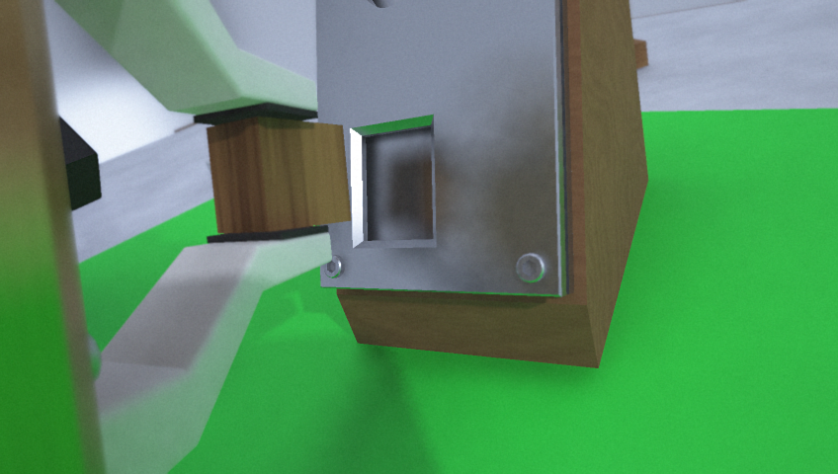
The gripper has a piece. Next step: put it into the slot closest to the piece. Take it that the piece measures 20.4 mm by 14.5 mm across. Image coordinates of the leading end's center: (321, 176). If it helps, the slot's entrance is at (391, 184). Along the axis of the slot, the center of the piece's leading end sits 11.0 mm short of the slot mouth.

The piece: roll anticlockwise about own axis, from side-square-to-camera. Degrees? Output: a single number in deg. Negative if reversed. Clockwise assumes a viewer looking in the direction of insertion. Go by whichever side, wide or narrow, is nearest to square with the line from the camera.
+4
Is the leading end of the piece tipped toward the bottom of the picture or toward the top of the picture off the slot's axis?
Up
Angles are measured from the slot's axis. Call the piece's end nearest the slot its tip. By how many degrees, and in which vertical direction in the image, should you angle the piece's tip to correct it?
7° down
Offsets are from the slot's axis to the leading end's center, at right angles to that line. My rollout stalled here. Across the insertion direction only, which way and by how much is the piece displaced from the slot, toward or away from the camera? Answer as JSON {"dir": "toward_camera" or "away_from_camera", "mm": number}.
{"dir": "away_from_camera", "mm": 11.2}
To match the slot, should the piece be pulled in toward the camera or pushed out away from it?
Pulled in
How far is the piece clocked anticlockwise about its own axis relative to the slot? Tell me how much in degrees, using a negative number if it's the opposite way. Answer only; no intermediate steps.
0
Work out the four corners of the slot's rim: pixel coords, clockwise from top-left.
(356, 134), (426, 123), (429, 239), (358, 240)
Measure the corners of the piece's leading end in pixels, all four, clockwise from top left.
(294, 134), (342, 125), (351, 220), (302, 223)
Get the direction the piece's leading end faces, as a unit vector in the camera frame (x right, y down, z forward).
[0.53, -0.11, 0.84]
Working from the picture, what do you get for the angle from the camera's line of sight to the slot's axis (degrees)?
35°
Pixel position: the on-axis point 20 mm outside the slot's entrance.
(333, 175)
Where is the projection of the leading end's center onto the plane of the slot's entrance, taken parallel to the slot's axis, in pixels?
(353, 180)
